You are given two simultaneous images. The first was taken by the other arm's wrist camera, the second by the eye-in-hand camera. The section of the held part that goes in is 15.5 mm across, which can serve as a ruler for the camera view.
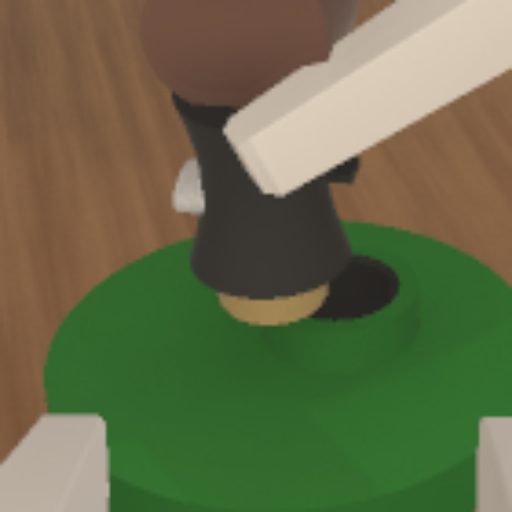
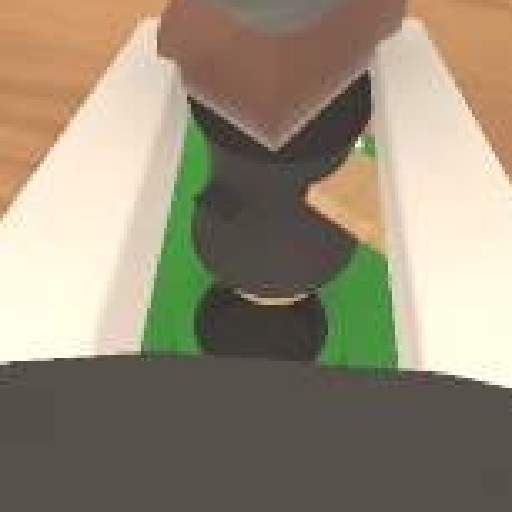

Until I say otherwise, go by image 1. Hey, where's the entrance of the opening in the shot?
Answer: (338, 286)
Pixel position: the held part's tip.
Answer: (273, 294)
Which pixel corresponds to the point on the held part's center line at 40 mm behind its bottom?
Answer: (254, 37)
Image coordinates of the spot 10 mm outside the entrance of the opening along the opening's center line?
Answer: (335, 226)
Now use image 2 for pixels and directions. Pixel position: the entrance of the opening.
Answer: (261, 323)
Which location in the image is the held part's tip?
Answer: (273, 258)
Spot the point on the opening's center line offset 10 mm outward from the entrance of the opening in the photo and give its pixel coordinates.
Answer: (264, 276)
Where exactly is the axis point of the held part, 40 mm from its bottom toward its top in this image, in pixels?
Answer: (283, 46)
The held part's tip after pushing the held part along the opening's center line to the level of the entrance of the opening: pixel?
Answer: (273, 262)
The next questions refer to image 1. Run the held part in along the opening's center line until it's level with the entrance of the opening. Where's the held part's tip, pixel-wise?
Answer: (273, 300)
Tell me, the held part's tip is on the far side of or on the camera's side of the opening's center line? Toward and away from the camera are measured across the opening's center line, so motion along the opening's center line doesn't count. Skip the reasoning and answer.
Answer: camera's side
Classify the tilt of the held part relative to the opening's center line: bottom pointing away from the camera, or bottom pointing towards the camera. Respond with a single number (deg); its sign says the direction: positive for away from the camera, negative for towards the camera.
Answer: 1
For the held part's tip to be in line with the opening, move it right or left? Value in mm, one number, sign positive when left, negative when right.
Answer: -9
